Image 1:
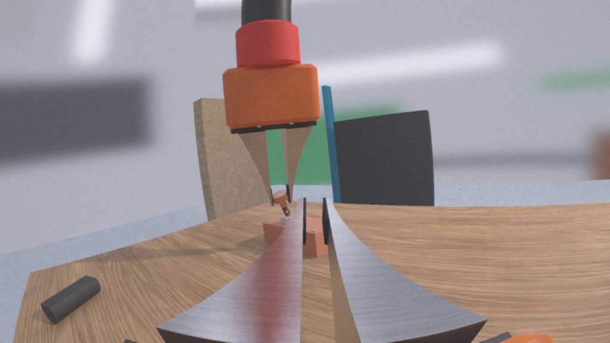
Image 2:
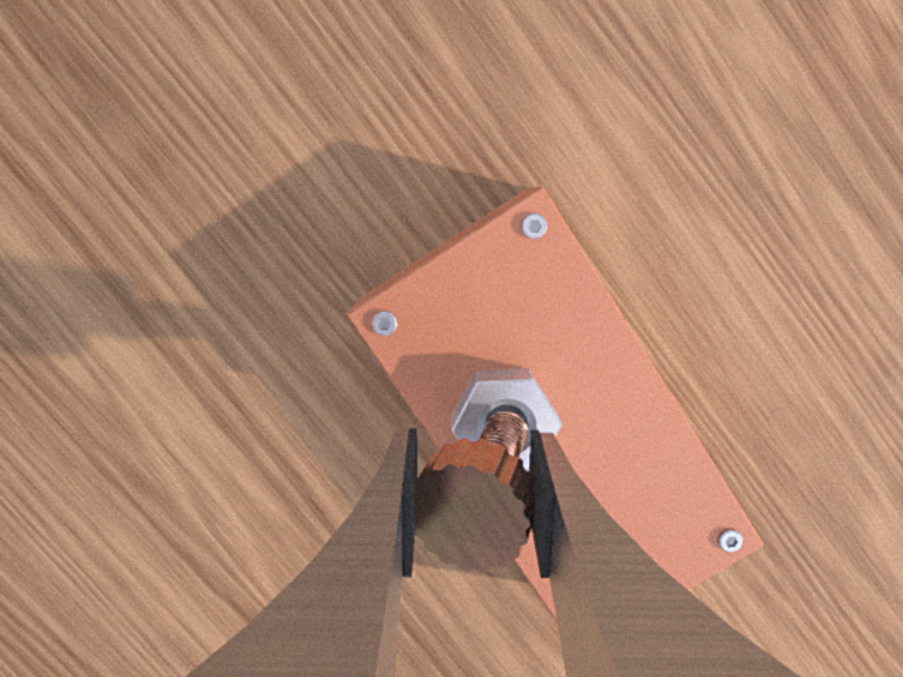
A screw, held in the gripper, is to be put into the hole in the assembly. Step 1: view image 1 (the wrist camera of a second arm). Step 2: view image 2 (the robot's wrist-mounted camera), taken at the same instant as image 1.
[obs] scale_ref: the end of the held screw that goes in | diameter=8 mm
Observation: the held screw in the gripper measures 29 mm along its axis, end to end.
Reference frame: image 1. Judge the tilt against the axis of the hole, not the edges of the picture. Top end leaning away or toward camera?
toward
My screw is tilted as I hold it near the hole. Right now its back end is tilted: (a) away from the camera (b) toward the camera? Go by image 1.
b
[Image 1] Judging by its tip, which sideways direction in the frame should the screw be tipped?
Left
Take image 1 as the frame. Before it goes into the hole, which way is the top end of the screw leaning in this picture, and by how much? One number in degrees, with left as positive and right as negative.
14°
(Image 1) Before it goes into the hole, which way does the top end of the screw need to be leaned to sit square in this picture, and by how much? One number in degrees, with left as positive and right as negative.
-14°
